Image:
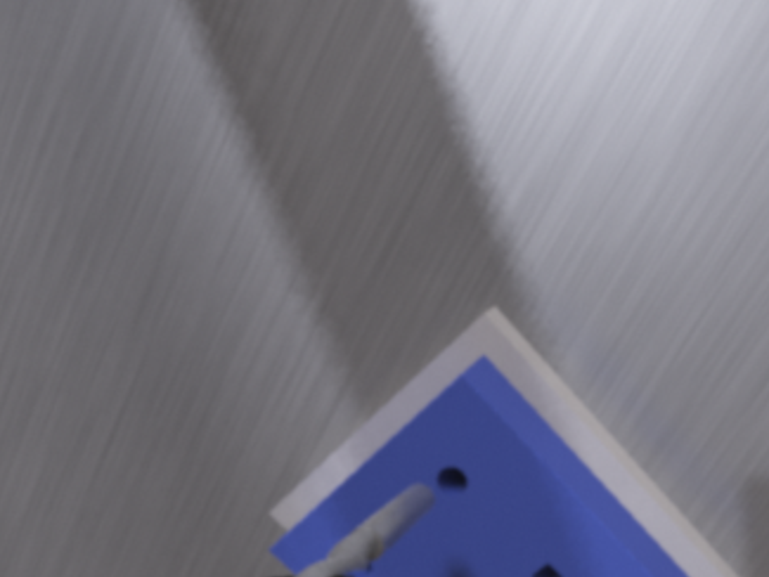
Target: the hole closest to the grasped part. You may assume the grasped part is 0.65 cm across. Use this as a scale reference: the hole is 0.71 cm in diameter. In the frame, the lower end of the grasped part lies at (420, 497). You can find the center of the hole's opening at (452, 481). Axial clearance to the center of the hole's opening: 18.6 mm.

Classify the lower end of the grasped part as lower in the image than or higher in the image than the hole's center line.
higher

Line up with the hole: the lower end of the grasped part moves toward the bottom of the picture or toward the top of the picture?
down

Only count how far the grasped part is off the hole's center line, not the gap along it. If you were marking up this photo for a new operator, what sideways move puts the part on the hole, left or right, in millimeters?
Right, 2.0 mm

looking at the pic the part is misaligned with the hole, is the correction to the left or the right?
to the right

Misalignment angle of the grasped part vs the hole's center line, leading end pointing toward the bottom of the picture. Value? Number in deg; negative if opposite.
5
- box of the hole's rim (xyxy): [437, 466, 467, 495]
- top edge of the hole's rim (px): (450, 466)
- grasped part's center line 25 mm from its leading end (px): (382, 530)
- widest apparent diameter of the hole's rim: 31 px
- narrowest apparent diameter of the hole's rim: 28 px
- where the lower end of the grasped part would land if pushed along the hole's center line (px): (442, 471)
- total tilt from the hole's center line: 5°
